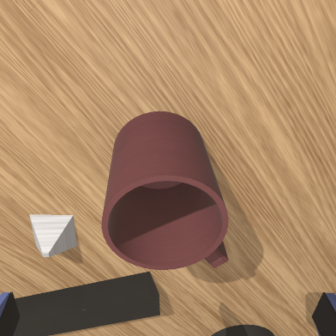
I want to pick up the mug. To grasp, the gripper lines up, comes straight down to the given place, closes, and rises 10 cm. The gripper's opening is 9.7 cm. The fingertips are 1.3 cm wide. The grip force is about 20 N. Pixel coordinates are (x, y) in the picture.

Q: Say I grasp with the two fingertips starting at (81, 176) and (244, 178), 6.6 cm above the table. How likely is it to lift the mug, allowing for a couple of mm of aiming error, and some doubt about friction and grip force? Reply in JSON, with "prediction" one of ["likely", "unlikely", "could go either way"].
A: {"prediction": "likely"}
